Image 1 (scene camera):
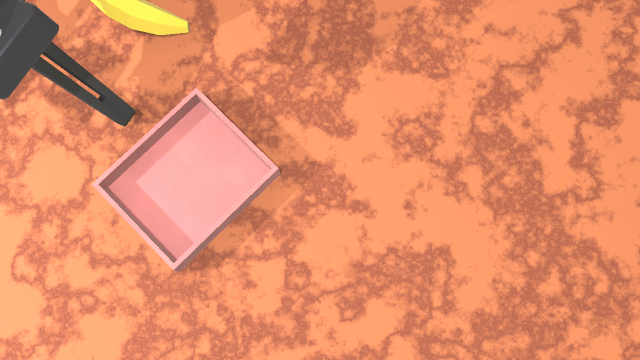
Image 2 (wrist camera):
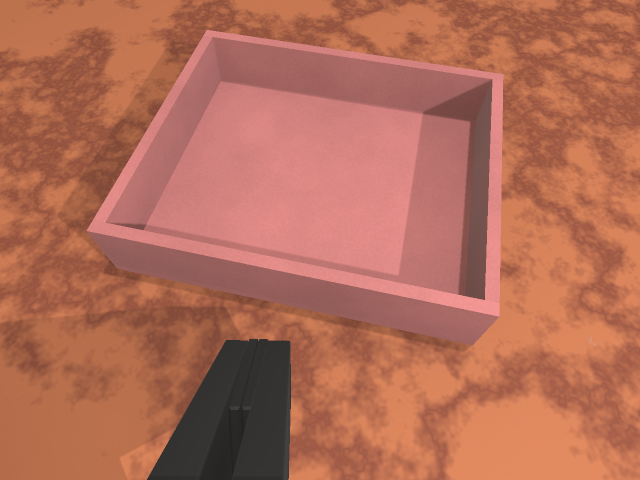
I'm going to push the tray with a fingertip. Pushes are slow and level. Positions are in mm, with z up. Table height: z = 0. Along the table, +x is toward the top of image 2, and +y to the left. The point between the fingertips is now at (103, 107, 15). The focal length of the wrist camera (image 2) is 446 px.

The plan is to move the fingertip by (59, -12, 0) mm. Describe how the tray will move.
It slides along with almost no turn.

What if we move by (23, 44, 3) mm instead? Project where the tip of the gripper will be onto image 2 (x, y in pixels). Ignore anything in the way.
(111, 284)

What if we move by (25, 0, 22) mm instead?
(257, 244)

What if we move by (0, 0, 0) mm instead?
(259, 366)

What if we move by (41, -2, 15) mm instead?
(270, 211)
